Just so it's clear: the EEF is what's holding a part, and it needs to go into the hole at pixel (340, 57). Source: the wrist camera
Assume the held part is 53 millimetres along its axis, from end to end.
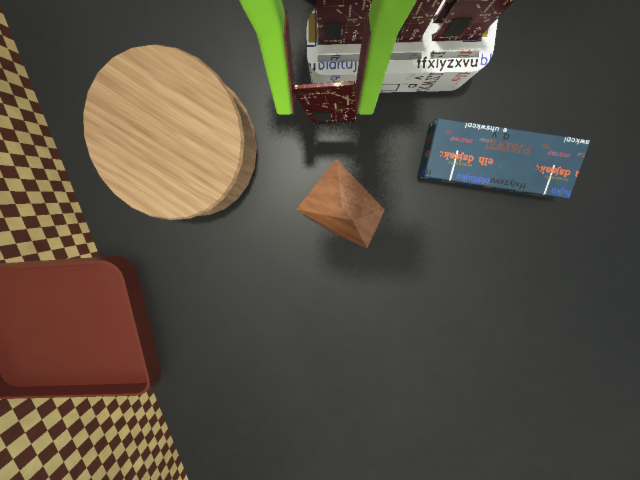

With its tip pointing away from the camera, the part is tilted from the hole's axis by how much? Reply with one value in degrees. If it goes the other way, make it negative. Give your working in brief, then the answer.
Tip at [334, 122]
50 mm back along its center line: [323, 87]
If it were straight, that would be at [335, 86]
The difference has a component of 1.3 px closer to the camera
At about 2.68 px/mm, that's 1.3 / 2.68 = 0.5 mm
Its rear end leans asin(0.5 / 50) = 1° that way, so its tip points farther from the camera
Answer: 1
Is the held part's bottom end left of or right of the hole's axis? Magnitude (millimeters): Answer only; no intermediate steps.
Left, 2.0 mm
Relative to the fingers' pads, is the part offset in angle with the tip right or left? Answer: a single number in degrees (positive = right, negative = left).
9
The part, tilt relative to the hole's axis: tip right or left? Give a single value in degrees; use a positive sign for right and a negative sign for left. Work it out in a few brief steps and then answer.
Tip at [334, 122]
50 mm back along its center line: [323, 87]
If it were straight, that would be at [335, 86]
The difference has a component of 11.9 px left
At about 2.4 px/mm, that's 11.9 / 2.4 = 5.0 mm
Its rear end leans asin(5.0 / 50) = 6° that way, so its tip points right
Answer: 6
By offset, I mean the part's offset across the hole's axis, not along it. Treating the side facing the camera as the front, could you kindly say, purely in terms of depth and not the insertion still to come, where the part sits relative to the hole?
In front of it
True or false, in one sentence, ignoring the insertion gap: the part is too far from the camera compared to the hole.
False, it is not too far from the camera.
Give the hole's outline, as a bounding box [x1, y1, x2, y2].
[317, 53, 364, 61]
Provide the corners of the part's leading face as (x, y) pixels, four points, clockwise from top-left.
[313, 121], [355, 119], [355, 122], [313, 124]
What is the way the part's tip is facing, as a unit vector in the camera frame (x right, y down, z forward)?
[0.15, -0.21, 0.97]
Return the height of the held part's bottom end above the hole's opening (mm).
3.8 mm
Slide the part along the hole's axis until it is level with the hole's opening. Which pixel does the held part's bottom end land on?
[333, 123]
